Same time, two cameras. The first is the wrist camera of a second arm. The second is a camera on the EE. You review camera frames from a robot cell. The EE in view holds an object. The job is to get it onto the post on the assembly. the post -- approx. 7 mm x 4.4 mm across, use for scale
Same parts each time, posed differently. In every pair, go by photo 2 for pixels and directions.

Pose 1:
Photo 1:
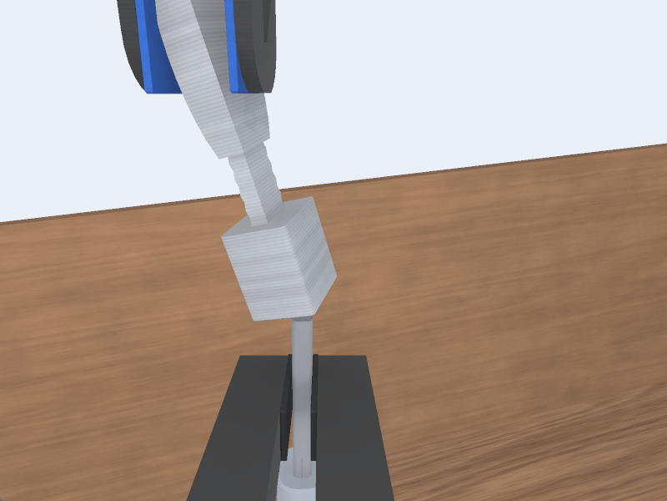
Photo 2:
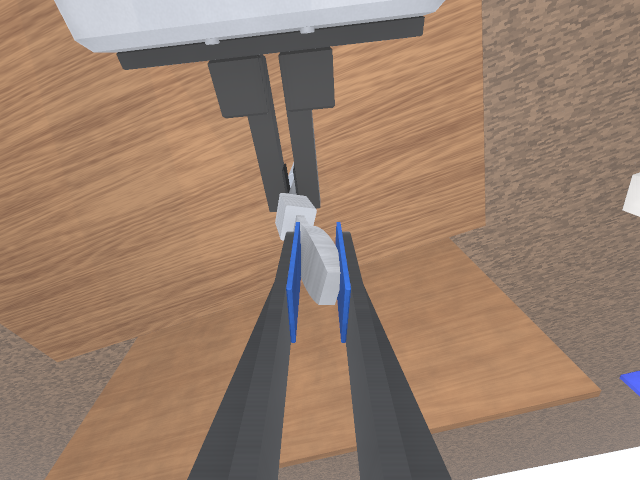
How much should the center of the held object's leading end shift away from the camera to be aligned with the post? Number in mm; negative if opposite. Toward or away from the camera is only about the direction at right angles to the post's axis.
1.4

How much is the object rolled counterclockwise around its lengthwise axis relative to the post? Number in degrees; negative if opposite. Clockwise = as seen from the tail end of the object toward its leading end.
-21

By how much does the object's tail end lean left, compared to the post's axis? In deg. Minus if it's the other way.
-15

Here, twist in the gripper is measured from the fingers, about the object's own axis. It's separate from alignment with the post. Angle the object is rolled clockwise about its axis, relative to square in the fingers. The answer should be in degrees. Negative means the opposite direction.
13

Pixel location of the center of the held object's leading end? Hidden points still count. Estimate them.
(290,210)

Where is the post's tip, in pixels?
(290,208)

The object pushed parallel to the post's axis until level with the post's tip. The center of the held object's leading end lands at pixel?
(291,206)

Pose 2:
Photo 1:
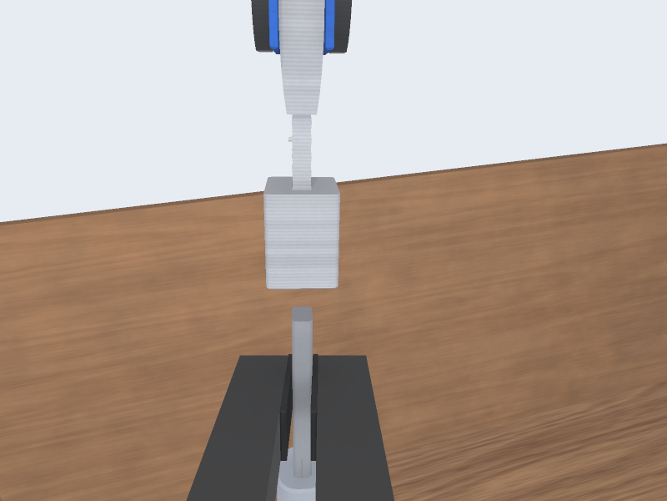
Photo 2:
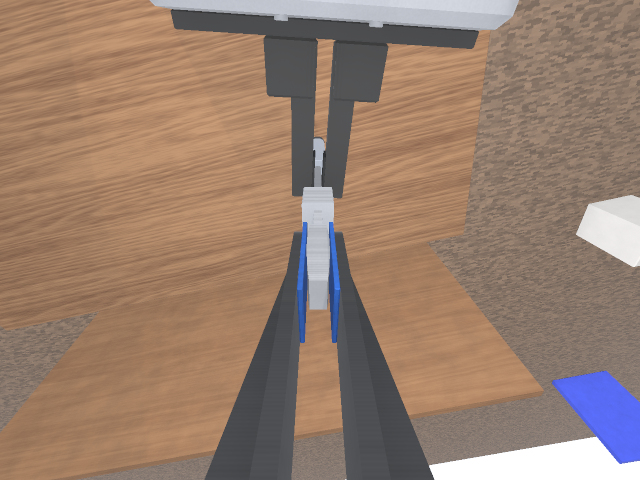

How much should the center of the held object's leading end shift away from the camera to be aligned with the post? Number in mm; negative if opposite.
0.0

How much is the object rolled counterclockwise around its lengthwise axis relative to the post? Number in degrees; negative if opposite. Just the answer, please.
0

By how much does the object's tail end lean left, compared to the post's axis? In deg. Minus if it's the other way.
0

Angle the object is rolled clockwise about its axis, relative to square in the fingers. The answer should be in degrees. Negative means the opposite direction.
0

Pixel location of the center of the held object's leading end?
(317,202)

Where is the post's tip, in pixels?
(317,195)

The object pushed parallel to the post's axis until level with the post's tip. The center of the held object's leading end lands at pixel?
(317,195)

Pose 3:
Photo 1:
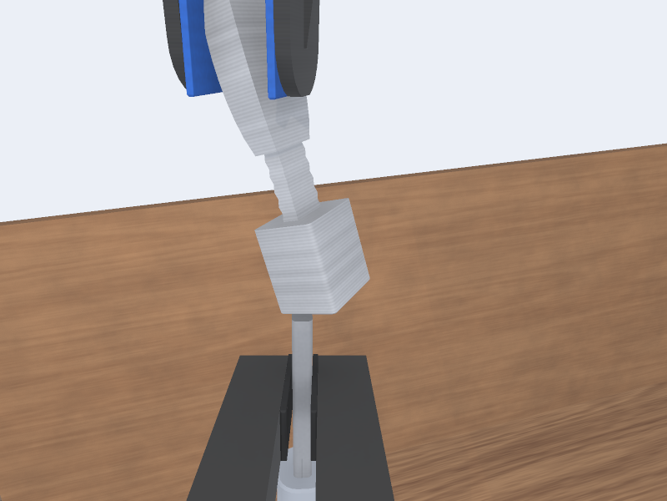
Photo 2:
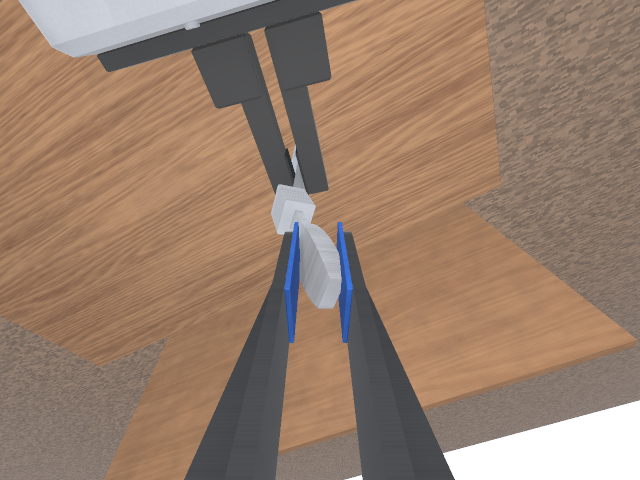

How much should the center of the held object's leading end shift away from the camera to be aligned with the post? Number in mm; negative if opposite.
-3.0

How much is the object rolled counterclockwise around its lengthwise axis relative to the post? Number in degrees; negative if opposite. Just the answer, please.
-34

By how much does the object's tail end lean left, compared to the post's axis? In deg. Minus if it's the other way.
-16

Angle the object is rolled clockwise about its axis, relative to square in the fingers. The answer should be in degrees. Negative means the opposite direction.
18

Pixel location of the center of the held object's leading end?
(287,202)

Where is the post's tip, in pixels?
(298,195)

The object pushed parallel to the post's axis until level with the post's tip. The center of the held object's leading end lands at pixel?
(288,198)

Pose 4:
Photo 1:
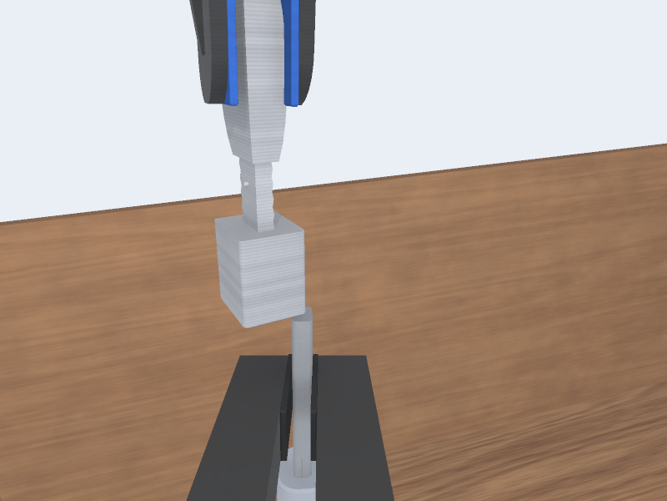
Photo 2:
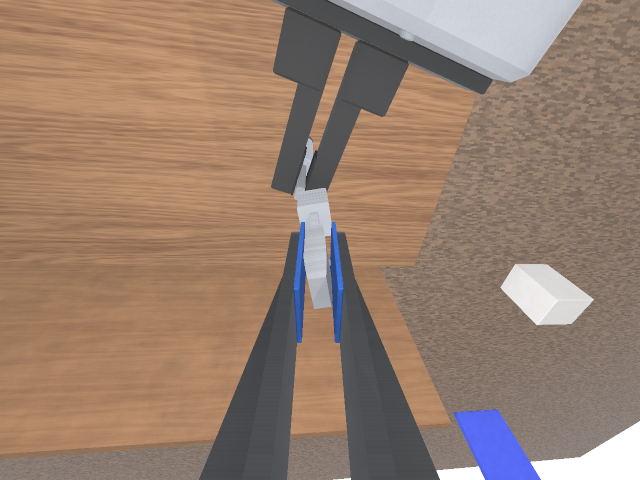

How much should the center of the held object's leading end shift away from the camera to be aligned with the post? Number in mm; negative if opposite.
-5.4

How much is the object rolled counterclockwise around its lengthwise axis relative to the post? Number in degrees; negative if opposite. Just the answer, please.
25

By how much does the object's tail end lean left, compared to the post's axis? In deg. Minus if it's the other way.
-1

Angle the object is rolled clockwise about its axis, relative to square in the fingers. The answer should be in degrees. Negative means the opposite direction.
-9

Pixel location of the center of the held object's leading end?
(314,205)

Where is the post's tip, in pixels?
(299,193)

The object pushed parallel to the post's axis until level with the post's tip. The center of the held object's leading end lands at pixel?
(314,204)

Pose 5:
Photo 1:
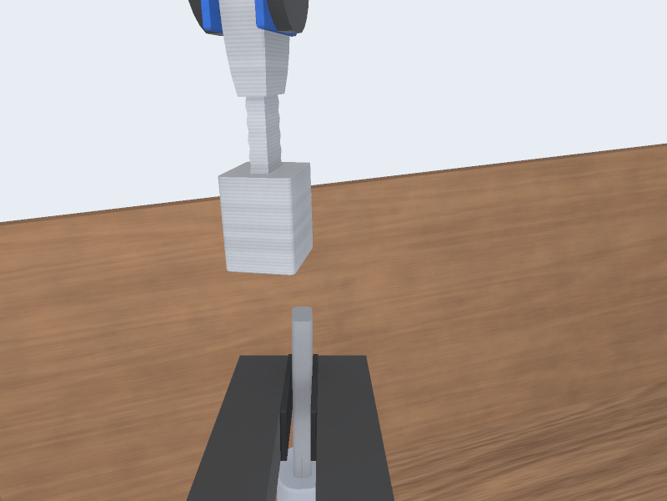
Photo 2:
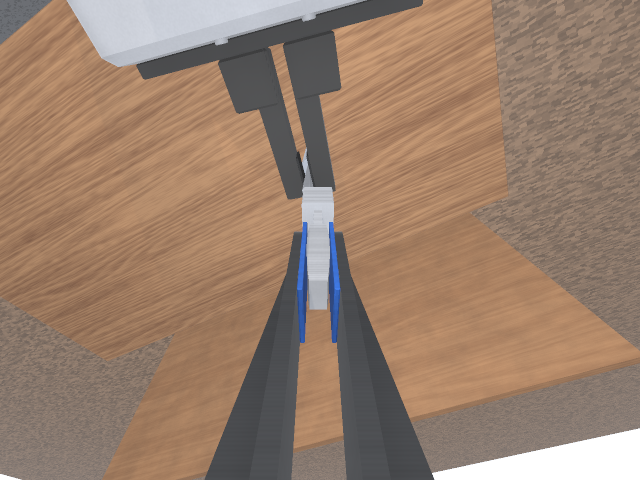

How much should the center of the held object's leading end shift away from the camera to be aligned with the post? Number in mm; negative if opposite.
1.5

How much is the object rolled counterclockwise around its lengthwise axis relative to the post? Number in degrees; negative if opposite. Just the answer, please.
-15

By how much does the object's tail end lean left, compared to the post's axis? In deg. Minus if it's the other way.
-2

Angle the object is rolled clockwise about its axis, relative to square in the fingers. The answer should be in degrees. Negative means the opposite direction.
0

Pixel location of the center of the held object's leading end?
(317,202)

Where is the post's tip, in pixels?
(307,193)

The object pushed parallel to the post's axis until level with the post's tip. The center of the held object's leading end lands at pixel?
(318,192)
